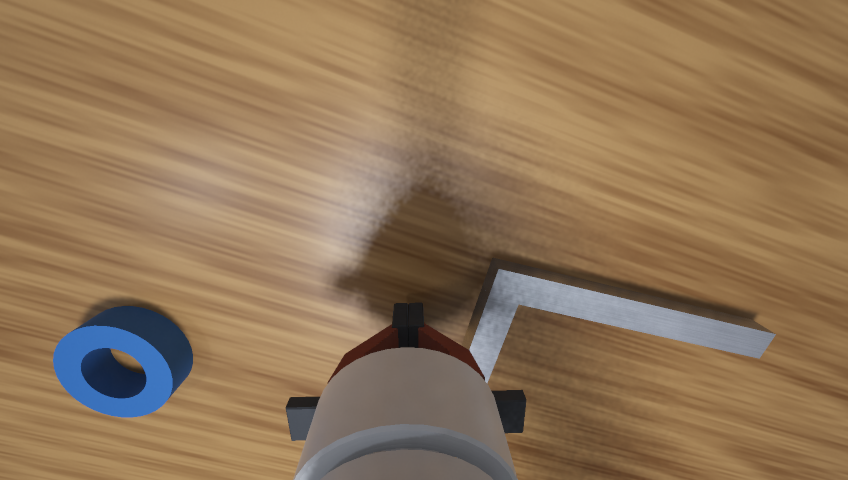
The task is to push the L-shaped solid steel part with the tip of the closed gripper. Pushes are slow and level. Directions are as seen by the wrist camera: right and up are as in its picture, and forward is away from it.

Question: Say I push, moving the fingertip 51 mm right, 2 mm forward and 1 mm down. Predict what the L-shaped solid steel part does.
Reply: It slides along with almost no turn.

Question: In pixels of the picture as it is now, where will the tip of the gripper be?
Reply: [502, 324]

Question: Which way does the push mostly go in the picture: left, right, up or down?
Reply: right

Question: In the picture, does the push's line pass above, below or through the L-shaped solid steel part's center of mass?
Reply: Through it
